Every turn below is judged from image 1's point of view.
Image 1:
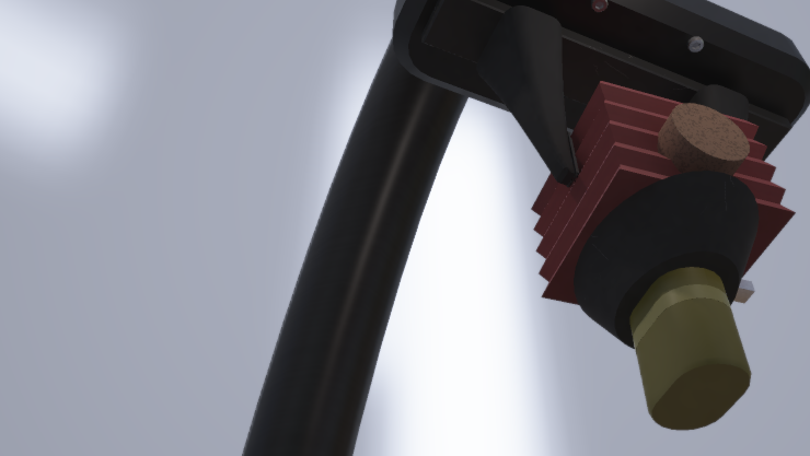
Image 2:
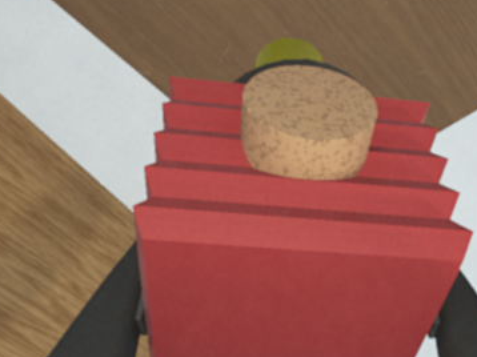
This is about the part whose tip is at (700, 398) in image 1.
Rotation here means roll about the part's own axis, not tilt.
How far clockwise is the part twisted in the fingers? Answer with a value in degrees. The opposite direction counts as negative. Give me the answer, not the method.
-6
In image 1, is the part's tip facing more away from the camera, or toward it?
Toward
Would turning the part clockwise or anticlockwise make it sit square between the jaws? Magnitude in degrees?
Clockwise, 6°
